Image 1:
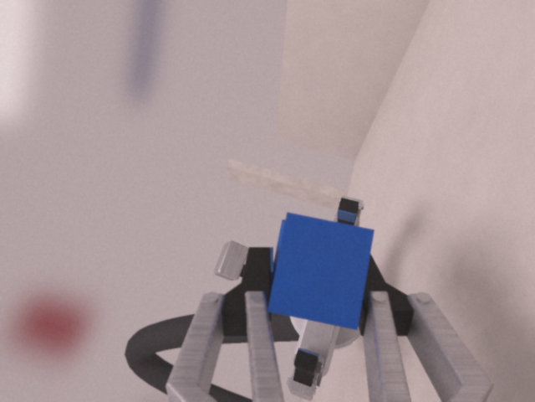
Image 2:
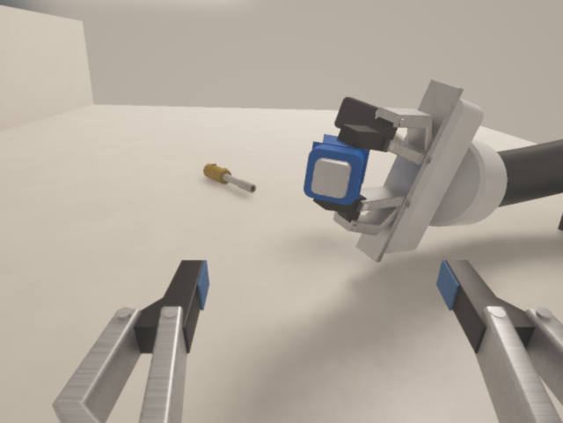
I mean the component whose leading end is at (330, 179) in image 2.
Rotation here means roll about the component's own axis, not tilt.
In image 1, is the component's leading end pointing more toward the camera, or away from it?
Away

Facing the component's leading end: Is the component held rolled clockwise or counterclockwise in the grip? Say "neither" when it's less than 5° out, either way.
Counterclockwise
